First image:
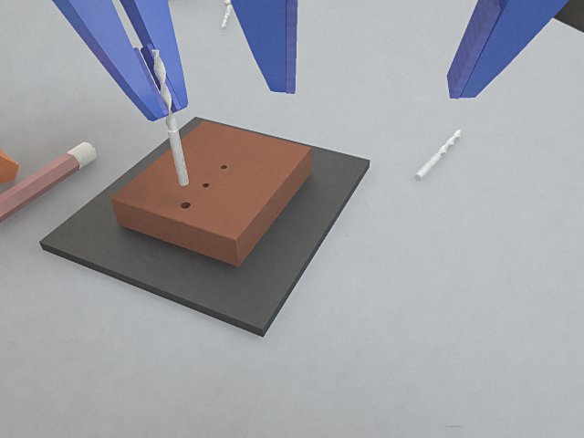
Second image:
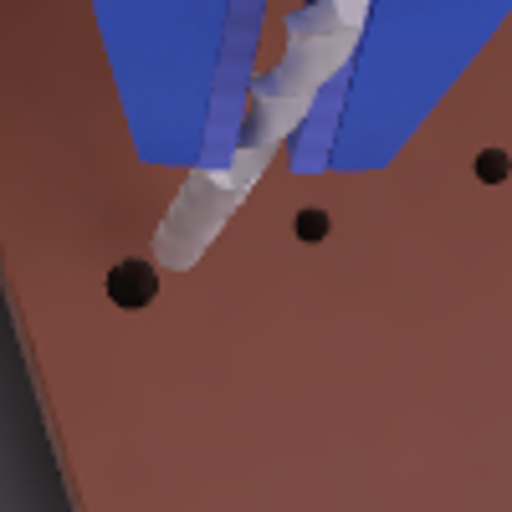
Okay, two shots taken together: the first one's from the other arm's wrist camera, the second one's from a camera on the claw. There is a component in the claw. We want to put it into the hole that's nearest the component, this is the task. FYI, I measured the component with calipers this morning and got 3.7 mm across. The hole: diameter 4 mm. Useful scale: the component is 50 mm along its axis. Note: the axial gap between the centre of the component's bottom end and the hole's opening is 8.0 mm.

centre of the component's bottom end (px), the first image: [184, 183]
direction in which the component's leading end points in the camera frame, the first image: [0.06, 0.81, 0.58]
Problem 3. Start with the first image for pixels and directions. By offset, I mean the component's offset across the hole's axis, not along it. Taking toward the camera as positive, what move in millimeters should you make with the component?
2.9 mm
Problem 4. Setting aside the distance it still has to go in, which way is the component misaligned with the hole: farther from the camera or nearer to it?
Farther
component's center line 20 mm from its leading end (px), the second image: [228, 168]
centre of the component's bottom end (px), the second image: [176, 245]
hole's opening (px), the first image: [185, 205]
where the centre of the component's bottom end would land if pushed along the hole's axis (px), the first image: [187, 200]
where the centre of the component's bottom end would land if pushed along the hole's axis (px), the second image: [164, 258]
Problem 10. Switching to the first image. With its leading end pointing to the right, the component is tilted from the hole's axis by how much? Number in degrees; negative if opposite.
+1
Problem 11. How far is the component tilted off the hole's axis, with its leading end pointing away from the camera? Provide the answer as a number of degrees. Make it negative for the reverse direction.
-7
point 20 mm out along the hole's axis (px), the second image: [160, 253]
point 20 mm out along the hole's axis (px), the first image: [177, 162]
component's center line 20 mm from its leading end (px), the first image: [173, 135]
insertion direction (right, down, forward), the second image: [0.00, -0.10, 0.99]
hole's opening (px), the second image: [132, 283]
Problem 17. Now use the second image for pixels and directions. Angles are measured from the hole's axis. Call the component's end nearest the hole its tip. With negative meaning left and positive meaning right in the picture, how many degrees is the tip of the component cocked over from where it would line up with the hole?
-2°
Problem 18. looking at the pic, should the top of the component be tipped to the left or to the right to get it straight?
left
